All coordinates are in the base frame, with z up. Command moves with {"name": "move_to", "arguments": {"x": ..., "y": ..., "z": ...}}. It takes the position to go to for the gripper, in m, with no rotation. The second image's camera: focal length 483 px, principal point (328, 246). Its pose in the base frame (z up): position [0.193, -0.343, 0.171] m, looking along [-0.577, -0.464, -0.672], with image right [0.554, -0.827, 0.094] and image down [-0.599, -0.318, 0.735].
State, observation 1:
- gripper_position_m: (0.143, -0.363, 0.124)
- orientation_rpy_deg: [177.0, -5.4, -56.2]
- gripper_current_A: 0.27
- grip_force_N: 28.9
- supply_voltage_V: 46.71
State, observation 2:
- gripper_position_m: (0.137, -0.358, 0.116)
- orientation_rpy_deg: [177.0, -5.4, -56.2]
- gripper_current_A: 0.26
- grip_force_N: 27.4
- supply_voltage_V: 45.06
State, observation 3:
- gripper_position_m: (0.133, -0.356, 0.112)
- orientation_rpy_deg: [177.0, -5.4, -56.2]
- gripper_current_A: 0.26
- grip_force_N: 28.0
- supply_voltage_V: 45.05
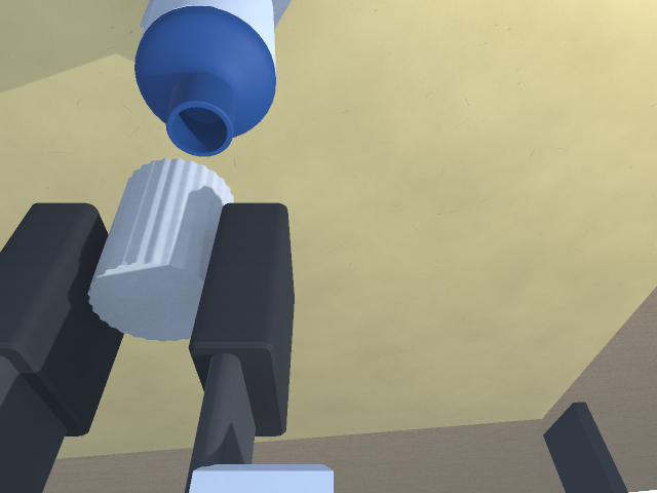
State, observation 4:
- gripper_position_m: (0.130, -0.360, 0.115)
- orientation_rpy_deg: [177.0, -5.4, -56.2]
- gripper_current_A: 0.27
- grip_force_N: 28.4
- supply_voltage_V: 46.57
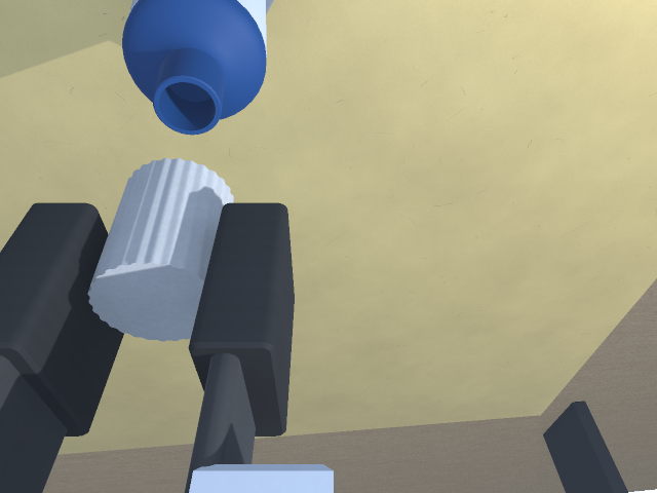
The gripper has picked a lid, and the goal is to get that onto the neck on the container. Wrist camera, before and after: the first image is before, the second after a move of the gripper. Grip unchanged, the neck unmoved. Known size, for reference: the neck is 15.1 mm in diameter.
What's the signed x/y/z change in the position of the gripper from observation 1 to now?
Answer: (-0.013, 0.003, -0.009)
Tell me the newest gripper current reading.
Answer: 0.27 A
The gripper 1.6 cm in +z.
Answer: {"name": "move_to", "arguments": {"x": 0.130, "y": -0.360, "z": 0.131}}
